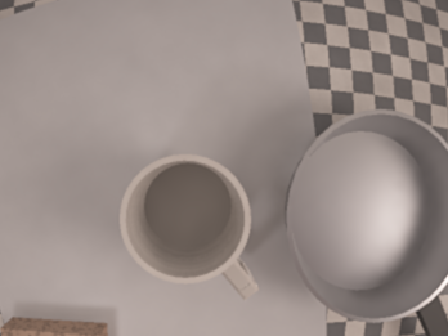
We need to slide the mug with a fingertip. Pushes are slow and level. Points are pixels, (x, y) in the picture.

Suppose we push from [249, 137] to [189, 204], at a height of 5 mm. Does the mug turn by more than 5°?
Yes.
